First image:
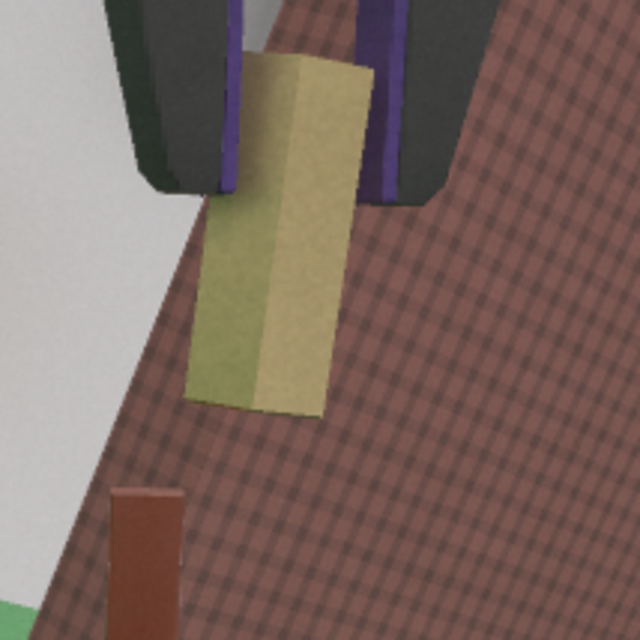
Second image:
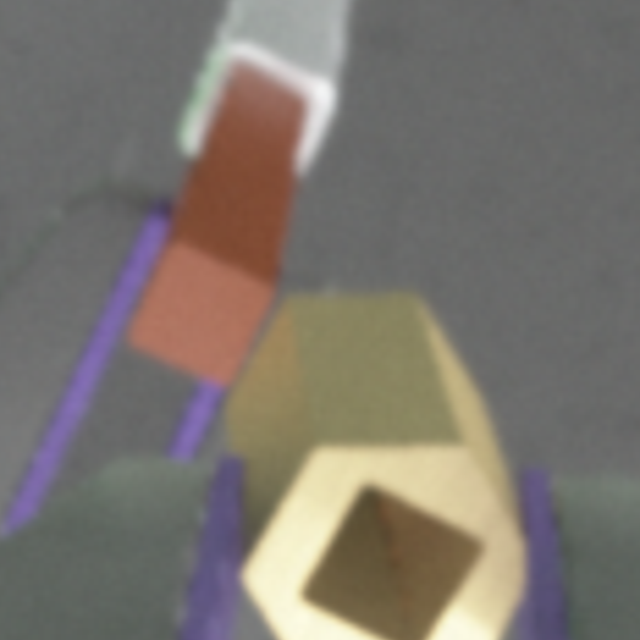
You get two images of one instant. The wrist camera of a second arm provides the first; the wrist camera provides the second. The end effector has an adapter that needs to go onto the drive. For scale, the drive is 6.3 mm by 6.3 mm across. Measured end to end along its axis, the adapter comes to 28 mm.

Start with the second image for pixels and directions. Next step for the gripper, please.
Tilt the adapter's back end 5° to the left and 3° toward the top of the picture, pivoting on its leading end. Twist it 4° anticlockwise, as seen from its back end. Move the adapter 8.5 mm to the left and 3.0 mm toward the top of the picture. Then push it straight on.

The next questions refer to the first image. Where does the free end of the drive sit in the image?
(147, 491)

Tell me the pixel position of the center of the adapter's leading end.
(253, 408)

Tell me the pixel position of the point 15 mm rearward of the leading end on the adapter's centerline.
(278, 228)

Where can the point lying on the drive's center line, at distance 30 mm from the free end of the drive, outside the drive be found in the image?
(158, 125)

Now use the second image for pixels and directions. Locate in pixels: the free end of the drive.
(201, 315)

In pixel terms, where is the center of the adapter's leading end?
(352, 399)

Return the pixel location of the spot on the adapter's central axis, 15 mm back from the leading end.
(371, 485)

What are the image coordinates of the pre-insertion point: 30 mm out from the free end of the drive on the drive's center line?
(162, 453)

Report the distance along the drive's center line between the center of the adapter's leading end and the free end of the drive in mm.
7.3 mm

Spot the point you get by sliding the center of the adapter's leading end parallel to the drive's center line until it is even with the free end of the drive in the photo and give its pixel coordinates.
(354, 368)

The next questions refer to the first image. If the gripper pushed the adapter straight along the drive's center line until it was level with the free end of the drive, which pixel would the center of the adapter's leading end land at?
(249, 494)

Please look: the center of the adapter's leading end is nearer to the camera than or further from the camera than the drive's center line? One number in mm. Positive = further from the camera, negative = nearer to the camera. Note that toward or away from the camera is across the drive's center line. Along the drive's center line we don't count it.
1.2

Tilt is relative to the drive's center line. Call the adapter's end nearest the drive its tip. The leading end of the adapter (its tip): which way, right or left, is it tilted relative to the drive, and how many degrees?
Left, 5°
